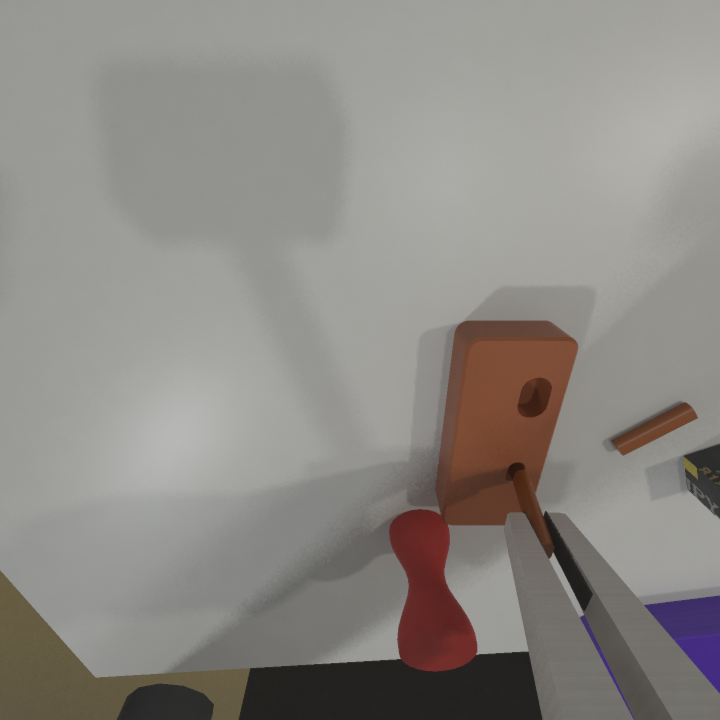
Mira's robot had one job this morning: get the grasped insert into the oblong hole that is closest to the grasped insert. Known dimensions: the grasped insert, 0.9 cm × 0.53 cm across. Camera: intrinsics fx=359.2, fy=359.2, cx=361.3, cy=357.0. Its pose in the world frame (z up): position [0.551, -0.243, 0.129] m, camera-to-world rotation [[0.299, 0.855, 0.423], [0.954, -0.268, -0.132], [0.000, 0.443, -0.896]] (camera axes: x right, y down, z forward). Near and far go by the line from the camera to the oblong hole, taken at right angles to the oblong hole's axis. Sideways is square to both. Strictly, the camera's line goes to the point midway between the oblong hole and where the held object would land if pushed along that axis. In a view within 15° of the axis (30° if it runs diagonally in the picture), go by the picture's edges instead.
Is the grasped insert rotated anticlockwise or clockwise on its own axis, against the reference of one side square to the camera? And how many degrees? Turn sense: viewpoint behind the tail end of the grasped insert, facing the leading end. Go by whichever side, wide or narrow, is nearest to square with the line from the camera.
23° clockwise
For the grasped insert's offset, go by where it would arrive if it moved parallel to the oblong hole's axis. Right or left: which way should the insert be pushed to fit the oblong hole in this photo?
It should be pushed to the left.
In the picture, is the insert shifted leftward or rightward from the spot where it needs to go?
It's shifted rightward.
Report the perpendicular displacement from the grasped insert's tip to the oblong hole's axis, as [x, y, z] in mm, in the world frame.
[0.1, -0.7, 0.0]
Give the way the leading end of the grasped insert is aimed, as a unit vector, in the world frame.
[0.03, 0.15, -0.99]
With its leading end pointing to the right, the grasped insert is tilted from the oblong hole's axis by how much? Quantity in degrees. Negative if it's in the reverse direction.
8
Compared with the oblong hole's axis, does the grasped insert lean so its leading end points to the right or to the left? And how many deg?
8° right
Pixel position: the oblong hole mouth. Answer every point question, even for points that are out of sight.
(515, 472)
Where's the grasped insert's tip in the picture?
(520, 478)
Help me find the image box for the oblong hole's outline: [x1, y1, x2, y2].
[506, 463, 524, 481]
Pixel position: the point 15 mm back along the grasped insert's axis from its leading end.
(530, 508)
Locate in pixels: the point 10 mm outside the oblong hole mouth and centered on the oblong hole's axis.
(525, 491)
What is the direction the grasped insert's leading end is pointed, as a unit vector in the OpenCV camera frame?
[0.15, -0.45, 0.88]
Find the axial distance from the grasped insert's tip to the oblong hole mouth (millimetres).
3
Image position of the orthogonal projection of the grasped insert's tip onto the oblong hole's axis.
(518, 478)
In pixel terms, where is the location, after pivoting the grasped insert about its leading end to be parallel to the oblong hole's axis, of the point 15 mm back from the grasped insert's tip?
(536, 508)
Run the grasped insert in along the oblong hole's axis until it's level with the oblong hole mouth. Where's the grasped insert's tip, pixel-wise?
(517, 472)
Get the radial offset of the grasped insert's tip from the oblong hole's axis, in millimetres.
1
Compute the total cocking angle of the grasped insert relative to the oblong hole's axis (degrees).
9
